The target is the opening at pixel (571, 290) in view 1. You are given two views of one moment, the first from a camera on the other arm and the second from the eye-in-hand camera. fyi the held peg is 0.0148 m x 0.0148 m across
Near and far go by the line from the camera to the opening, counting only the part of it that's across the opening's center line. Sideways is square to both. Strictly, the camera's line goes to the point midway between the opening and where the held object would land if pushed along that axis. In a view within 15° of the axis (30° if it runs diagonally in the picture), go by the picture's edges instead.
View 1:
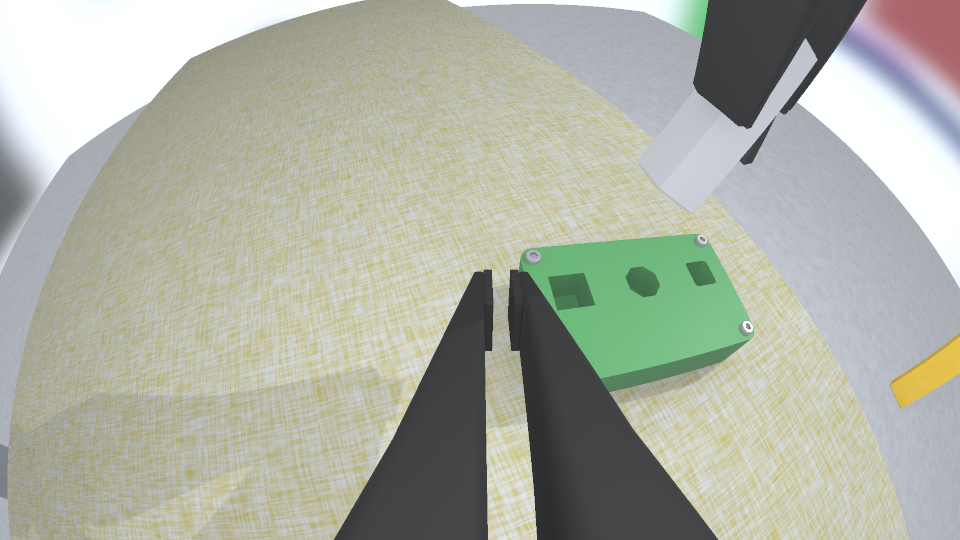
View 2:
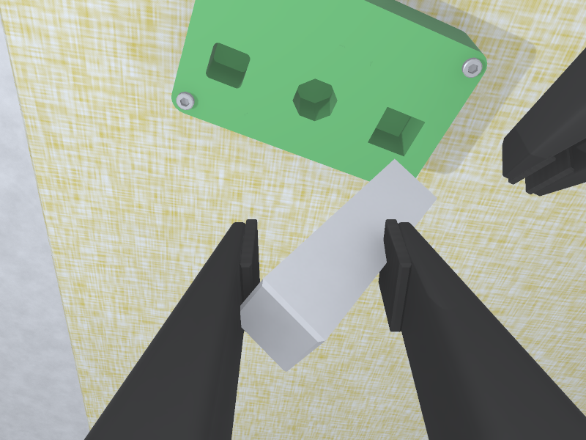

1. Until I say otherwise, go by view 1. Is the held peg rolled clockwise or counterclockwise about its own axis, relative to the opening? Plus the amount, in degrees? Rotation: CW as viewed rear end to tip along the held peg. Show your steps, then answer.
Across its tip, its midline runs from [648, 176] to [677, 199]
Matched to the opening, that would run from [649, 178] to [675, 197]
So it's rolled about 9° clockwise
So: clockwise, 9 degrees

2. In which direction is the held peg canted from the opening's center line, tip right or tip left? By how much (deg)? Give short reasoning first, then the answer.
Tip at [663, 188]
20 mm back along its center line: [708, 134]
If it were straight, that would be at [688, 127]
The difference has a component of 25.0 px right
At about 3.85 px/mm, that's 25.0 / 3.85 = 6.5 mm
Its rear end leans asin(6.5 / 20) = 19° that way, so its tip points left
So: left, 19 degrees

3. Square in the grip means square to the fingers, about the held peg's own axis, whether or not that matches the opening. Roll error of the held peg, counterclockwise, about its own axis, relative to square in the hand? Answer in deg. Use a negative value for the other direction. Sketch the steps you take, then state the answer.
Across its tip, its midline runs from [648, 176] to [677, 199]
Square in the fingers, that would run from [655, 185] to [669, 191]
So it's rolled about 32° clockwise
So: -32

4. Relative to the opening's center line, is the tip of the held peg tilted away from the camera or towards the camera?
towards

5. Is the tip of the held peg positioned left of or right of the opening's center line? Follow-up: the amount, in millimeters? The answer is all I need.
right, 14.9 mm

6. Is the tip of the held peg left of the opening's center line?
no
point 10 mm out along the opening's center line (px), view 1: [576, 276]
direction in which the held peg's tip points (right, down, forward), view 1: [-0.48, 0.65, 0.59]
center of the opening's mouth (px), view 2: [396, 132]
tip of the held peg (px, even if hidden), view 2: [399, 194]
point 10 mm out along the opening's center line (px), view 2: [399, 145]
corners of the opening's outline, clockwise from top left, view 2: [387, 106], [425, 122], [404, 156], [367, 142]
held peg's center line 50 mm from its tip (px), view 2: [301, 299]
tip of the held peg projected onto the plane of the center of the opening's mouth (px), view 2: [377, 101]
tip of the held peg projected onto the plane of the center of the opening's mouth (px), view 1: [605, 304]

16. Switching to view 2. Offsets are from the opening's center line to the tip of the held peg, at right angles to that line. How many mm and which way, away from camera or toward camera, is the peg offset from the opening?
14.4 mm toward the camera.

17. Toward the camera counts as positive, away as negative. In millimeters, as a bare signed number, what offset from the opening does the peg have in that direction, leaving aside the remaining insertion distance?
14.4

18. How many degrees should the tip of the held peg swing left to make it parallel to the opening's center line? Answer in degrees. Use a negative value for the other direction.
26
